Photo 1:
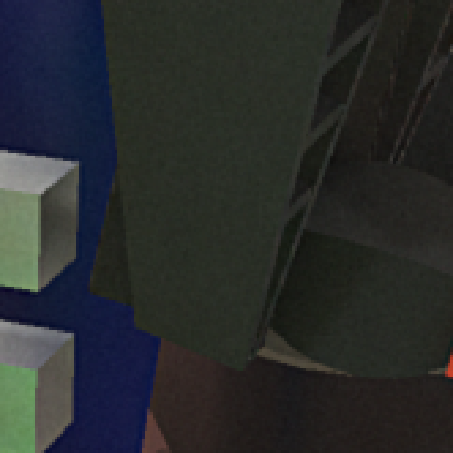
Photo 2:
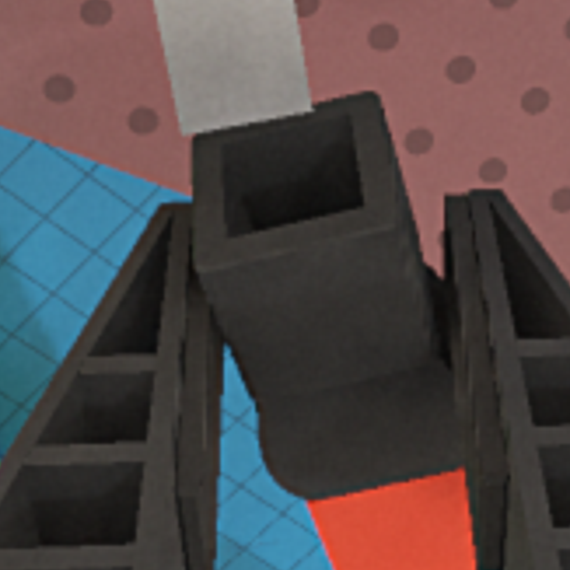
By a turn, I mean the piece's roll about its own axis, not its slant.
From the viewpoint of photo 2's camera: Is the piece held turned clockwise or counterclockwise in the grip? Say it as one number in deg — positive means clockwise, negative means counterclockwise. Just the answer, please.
-4
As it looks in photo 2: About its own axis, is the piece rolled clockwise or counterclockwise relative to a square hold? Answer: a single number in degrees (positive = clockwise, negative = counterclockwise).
-4
